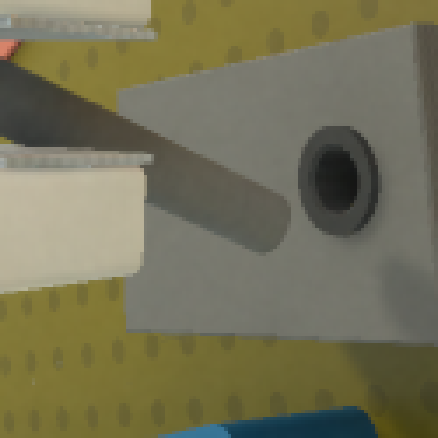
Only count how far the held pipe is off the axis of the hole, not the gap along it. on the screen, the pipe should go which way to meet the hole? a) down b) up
b
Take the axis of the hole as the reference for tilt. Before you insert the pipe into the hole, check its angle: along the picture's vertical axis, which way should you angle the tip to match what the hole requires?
Up
